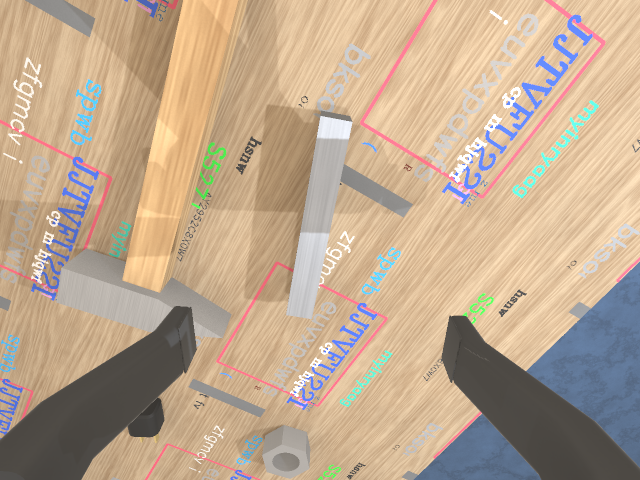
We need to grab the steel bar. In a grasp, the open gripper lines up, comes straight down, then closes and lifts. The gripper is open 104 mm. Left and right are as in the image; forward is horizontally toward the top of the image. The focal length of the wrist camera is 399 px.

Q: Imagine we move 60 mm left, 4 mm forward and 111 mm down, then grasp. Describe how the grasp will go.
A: A finger hits the steel bar on the way in.

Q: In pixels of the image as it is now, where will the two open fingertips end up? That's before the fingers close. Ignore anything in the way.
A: [154, 220] and [310, 225]

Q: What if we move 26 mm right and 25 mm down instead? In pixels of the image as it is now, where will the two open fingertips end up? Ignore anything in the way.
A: [265, 296] and [486, 304]

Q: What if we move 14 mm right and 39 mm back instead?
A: [235, 398] and [465, 406]

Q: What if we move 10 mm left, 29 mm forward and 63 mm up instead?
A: [59, 390] and [489, 405]

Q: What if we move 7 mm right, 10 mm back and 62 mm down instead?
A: [243, 276] and [426, 282]
